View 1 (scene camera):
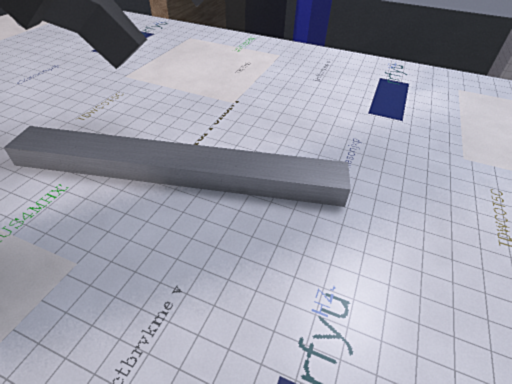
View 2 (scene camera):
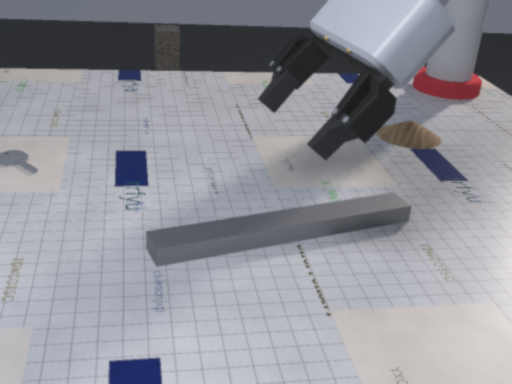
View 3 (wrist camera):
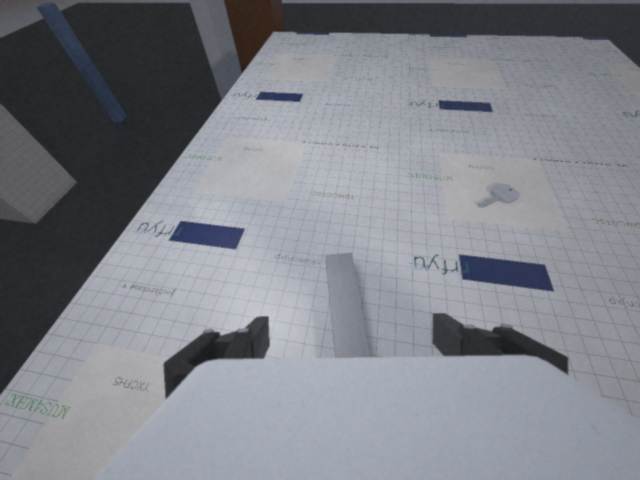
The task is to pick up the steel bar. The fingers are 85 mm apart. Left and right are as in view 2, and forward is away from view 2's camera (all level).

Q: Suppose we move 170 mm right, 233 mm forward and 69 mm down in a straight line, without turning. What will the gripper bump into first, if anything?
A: Nothing
